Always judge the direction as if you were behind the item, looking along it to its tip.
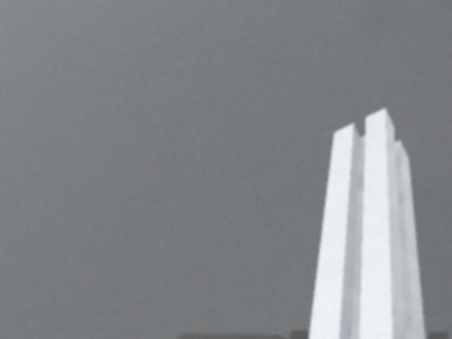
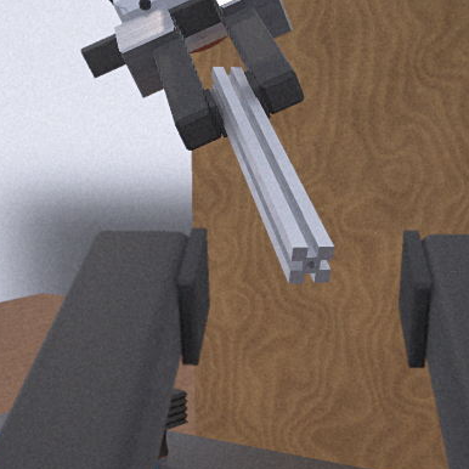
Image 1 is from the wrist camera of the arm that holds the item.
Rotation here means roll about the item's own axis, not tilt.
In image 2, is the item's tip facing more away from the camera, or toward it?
toward

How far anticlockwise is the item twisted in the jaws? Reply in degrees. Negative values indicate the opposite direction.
+26.1

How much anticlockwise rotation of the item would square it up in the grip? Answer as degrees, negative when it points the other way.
-26.1
